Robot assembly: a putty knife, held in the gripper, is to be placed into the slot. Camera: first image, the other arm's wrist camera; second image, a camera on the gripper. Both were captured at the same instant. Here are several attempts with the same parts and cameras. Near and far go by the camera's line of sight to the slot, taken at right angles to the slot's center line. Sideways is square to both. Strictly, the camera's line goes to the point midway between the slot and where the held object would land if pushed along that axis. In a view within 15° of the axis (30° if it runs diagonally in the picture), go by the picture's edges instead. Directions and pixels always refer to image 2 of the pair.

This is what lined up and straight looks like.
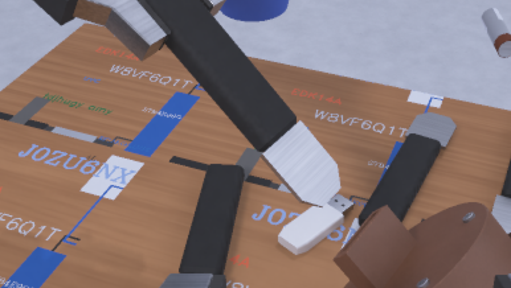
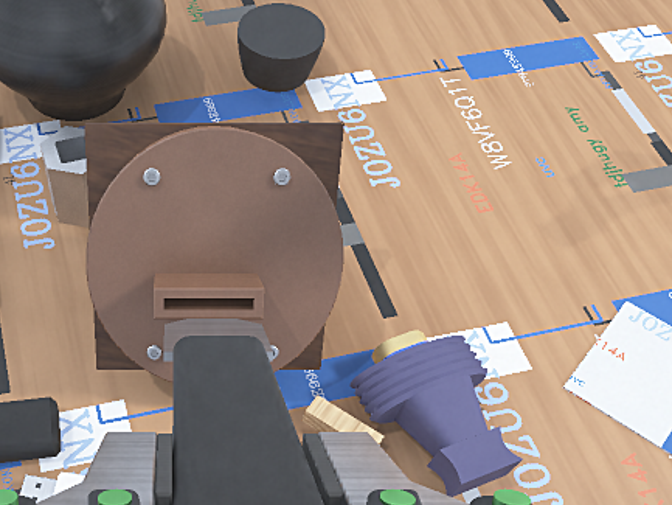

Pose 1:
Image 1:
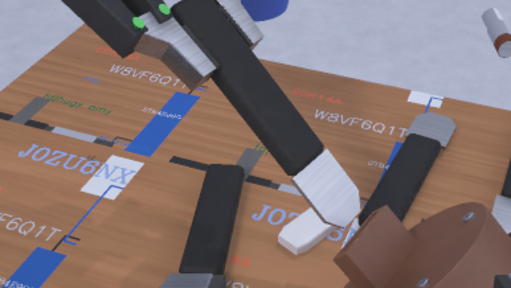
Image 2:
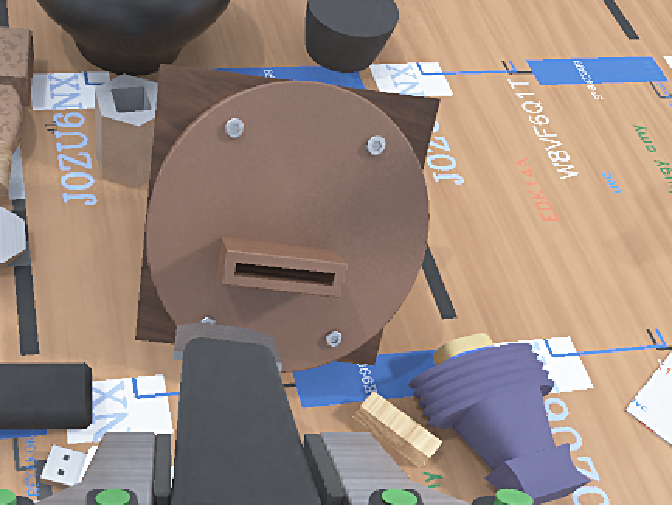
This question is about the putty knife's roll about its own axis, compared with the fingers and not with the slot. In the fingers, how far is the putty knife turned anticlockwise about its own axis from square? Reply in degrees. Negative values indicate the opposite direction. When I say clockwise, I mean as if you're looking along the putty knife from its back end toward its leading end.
-6.3
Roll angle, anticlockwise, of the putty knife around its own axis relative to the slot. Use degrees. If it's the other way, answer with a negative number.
0.0
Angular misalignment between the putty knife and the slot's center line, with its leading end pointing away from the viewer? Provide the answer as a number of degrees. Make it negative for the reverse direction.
2.1
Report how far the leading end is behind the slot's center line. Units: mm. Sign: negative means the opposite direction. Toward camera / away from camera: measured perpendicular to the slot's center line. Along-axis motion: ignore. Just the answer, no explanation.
6
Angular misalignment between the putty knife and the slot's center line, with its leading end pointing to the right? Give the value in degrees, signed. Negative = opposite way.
1.3
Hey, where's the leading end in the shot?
(223, 327)
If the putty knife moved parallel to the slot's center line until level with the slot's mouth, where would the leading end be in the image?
(223, 325)

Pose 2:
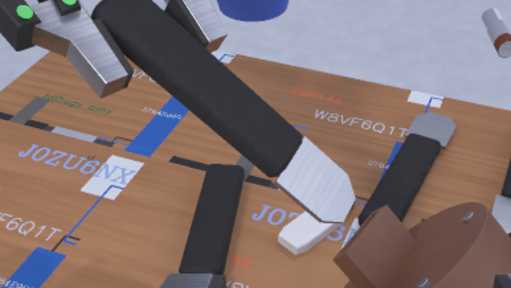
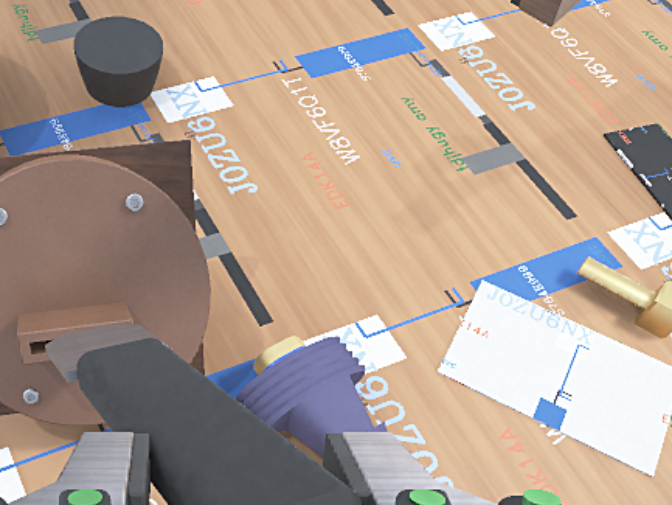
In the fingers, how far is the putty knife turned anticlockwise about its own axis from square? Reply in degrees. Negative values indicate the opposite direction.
6.1
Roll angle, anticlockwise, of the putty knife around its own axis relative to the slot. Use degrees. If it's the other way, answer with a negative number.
1.4
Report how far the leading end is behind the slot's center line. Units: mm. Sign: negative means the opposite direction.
-6
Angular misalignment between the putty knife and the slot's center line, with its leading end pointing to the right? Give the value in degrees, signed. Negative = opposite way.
-10.8
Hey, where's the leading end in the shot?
(86, 331)
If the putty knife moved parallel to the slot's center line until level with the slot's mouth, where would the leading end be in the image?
(84, 321)

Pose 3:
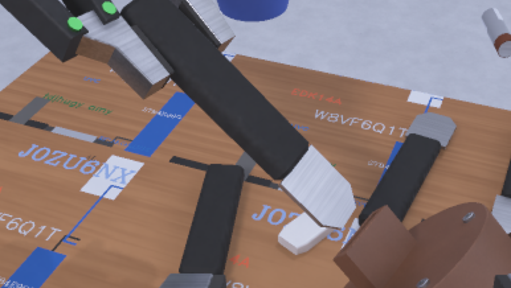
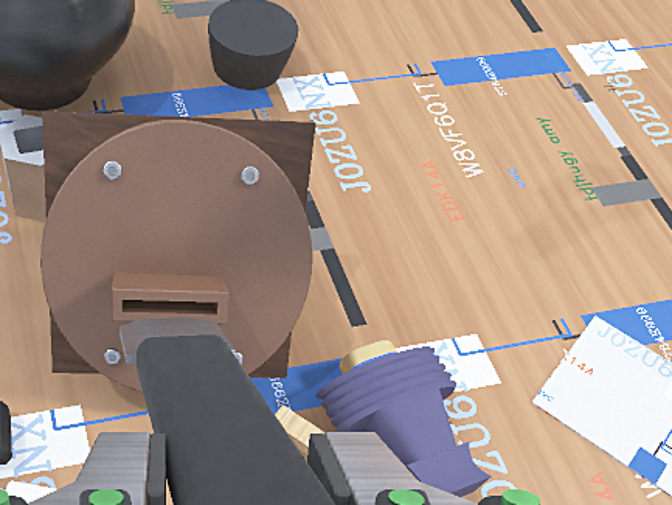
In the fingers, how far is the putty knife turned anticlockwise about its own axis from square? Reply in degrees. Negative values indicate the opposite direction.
0.0
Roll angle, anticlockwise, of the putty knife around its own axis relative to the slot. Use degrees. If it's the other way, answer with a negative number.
2.2
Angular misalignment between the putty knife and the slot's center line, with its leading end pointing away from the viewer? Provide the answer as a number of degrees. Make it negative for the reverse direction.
-0.7
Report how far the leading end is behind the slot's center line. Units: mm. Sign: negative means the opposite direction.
2
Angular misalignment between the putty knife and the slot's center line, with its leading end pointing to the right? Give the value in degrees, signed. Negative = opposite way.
-6.0
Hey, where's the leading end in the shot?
(164, 320)
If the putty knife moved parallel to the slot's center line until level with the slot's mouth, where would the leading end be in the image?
(163, 313)

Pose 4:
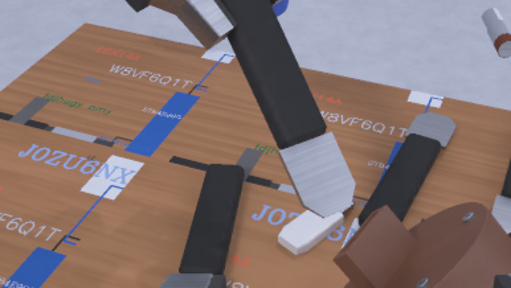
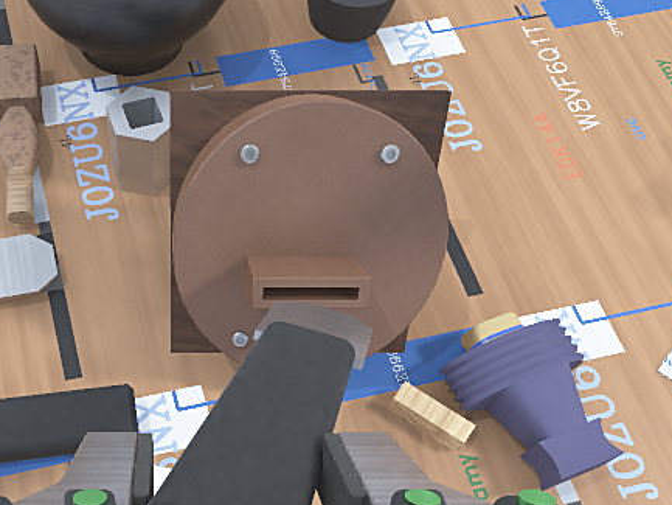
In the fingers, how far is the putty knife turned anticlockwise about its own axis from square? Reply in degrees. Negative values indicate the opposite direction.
-10.1
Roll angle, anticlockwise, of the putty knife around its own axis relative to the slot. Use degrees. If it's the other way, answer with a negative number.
-9.7
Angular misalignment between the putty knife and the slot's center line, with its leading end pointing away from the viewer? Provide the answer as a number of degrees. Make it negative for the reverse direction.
11.9
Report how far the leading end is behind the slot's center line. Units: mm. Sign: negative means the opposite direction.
2
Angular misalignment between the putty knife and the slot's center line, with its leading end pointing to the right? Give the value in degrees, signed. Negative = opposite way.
14.9
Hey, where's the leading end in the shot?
(326, 310)
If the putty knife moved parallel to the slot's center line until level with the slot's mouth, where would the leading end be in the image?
(318, 295)

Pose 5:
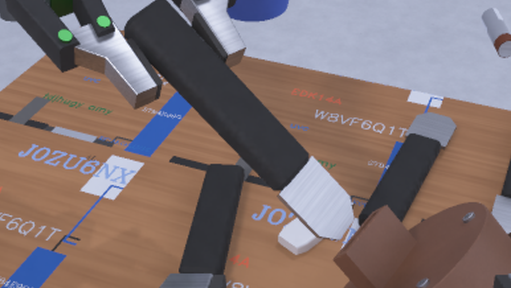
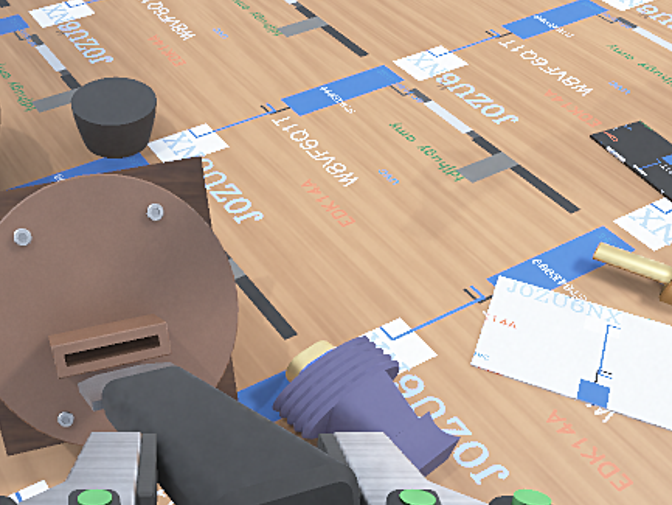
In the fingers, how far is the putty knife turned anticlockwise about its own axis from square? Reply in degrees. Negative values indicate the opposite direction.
10.3
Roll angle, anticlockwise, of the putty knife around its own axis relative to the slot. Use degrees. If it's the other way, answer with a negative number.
-0.2
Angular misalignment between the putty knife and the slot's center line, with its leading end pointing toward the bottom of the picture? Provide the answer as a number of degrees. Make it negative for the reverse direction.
0.9
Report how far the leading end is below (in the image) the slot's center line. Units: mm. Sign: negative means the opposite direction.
6
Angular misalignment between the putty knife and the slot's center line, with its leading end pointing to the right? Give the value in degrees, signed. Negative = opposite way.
-3.9
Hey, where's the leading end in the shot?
(119, 371)
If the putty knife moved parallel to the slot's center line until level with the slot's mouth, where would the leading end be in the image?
(117, 369)
